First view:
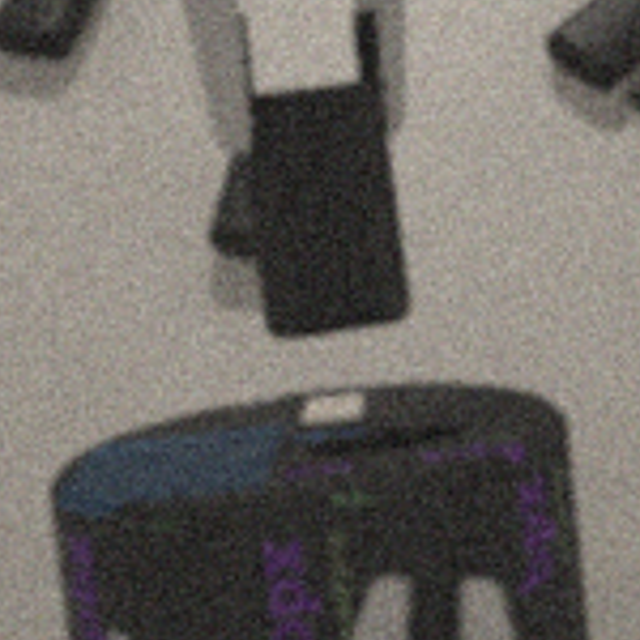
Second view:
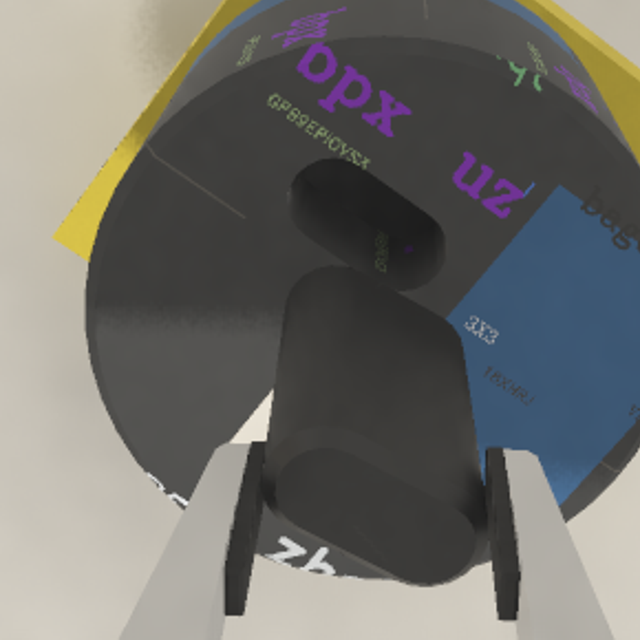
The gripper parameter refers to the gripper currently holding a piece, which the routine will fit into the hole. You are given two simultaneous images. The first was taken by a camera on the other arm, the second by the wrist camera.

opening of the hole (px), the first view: [383, 441]
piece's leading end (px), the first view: [340, 328]
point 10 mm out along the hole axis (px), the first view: [374, 363]
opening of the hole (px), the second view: [367, 225]
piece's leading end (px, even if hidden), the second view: [375, 327]
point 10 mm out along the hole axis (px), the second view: [365, 262]
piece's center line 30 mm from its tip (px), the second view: [376, 508]
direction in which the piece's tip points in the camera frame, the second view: [-0.06, -0.31, 0.95]
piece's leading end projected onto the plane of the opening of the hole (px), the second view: [377, 268]
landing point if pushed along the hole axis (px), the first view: [353, 438]

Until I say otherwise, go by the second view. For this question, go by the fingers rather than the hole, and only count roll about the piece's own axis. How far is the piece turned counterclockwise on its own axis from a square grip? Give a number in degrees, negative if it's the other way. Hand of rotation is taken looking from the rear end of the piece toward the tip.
-30

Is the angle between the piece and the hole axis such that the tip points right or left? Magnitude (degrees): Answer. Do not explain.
left, 1°

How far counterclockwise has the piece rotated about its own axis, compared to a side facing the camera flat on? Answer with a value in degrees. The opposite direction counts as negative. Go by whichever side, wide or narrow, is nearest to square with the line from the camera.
-32

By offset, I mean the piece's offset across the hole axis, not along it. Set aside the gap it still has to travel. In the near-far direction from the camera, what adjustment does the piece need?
Move it nearer the camera.

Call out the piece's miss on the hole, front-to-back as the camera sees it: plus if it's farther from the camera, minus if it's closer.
+5.1 mm

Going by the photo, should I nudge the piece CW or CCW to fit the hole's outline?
Nudge it 5° CW.

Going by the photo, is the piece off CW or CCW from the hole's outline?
It's off 5° CCW.

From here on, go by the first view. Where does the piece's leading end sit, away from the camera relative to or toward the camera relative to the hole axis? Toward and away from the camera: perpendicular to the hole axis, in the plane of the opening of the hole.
away

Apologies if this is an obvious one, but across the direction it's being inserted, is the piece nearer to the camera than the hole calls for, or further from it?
further
